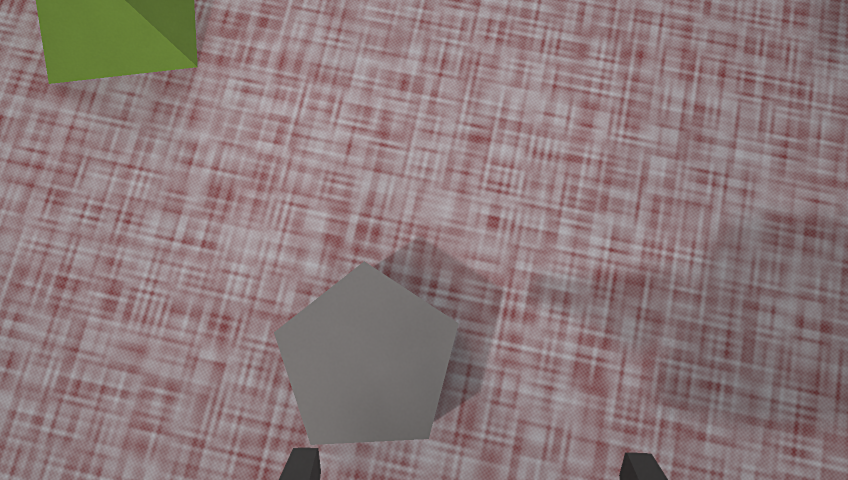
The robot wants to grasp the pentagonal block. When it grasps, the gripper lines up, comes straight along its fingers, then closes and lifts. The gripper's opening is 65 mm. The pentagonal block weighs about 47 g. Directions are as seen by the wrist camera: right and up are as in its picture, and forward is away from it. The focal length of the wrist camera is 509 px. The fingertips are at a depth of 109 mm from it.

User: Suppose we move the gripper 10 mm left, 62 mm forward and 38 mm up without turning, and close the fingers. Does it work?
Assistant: No
